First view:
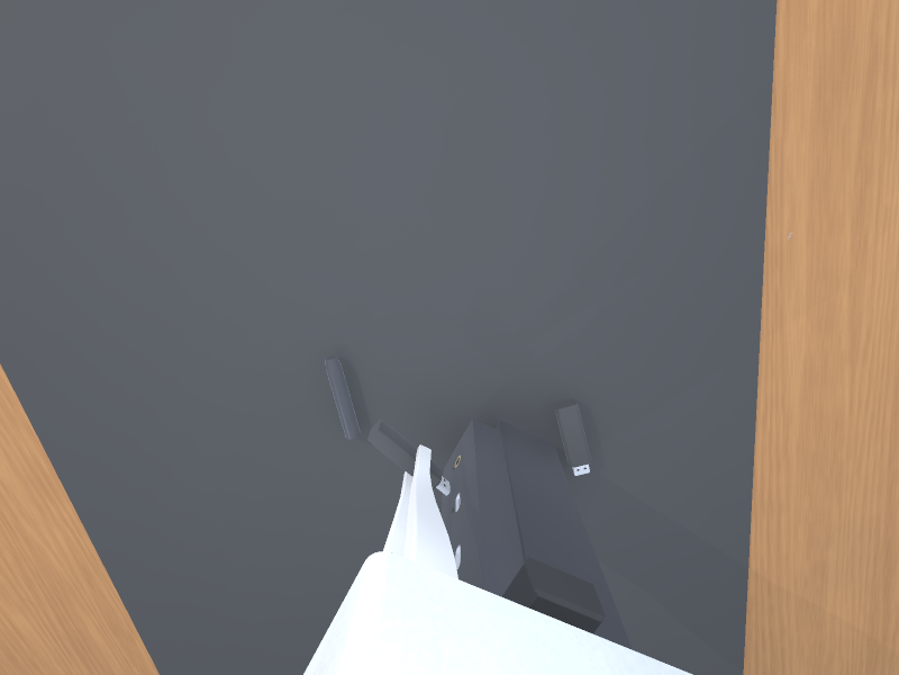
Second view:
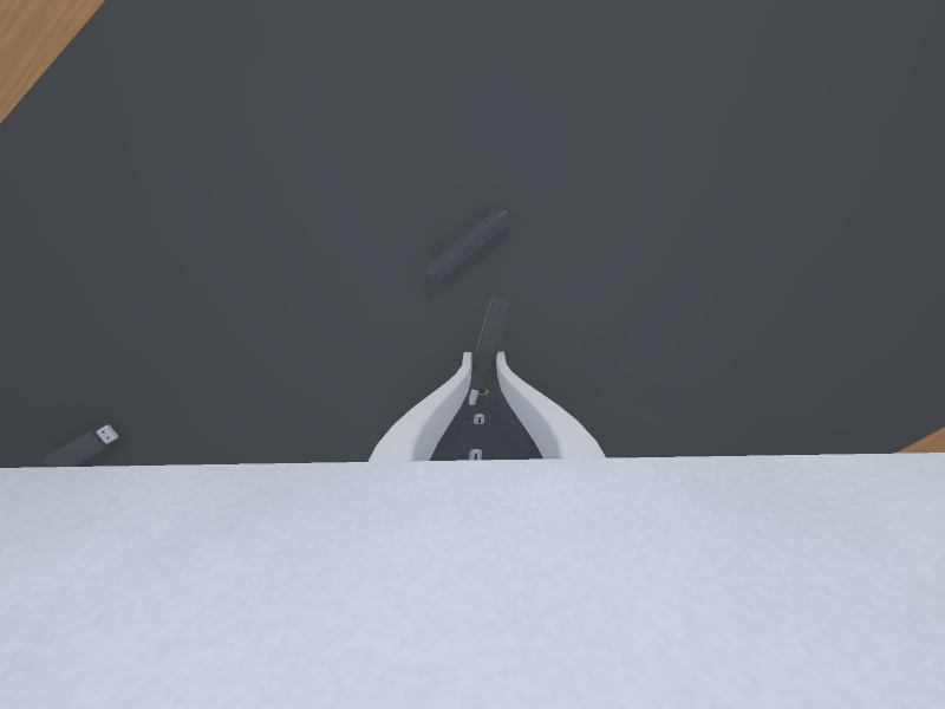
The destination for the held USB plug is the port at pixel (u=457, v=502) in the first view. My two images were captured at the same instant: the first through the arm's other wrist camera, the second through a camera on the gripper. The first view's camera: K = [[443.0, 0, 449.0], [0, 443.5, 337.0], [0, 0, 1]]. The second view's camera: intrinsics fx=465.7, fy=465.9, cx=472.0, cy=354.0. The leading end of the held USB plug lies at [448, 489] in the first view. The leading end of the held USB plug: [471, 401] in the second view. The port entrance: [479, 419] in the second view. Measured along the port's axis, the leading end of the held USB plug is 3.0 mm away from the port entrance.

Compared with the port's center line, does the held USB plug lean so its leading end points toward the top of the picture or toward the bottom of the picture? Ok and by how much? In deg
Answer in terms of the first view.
down, 14 deg
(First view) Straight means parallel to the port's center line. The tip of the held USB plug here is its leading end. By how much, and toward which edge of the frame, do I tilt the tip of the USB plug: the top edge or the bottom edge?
14° toward the top edge
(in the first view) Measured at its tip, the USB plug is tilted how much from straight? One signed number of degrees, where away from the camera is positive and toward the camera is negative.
+10°
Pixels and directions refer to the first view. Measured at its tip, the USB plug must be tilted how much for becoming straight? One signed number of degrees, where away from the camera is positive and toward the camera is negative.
-10°
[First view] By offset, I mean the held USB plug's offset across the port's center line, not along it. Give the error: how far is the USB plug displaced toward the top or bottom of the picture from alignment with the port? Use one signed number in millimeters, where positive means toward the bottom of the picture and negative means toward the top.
-3 mm
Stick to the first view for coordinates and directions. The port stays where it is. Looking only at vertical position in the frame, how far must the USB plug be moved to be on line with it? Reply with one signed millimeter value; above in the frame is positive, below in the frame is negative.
-3 mm
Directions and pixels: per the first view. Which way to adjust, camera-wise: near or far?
Near.
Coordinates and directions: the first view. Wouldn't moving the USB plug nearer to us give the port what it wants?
Yes
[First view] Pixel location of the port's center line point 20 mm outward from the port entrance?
[412, 483]
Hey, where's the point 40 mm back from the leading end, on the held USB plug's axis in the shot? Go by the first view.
[377, 431]
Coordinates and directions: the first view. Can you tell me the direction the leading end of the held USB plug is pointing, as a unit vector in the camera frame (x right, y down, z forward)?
[0.73, 0.66, 0.20]
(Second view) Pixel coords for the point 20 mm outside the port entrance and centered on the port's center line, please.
[477, 367]
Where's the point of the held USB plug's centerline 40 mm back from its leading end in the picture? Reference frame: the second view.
[500, 304]
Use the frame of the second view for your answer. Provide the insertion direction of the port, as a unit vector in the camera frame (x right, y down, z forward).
[0.03, 0.96, 0.28]
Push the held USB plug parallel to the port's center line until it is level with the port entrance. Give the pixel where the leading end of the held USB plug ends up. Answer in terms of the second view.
[472, 408]
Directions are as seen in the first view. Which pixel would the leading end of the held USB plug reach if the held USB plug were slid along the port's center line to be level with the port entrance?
[454, 491]
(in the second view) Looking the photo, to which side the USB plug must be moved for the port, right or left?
Right
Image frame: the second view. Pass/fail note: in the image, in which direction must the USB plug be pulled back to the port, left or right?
Right
